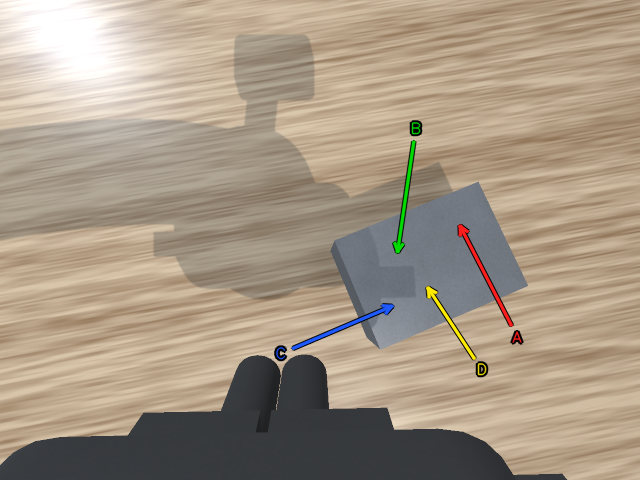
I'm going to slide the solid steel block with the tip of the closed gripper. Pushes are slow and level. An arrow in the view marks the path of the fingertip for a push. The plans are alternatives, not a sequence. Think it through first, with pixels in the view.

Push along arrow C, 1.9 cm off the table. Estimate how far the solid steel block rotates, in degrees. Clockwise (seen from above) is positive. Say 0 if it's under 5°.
Center of mass: (417, 266)
Path: (293, 348) to (391, 306)
Looking along the push, its line passes 1.2 cm right of the center of mass.
Pushing on the right turns it counterclockwise.
Answer: -19

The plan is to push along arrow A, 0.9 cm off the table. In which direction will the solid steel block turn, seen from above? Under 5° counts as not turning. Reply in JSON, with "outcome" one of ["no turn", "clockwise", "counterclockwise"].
Center of mass: (417, 266)
Path: (511, 324) to (460, 226)
Looking along the push, its line passes 3.0 cm right of the center of mass.
Pushing on the right turns it counterclockwise.
Answer: {"outcome": "counterclockwise"}
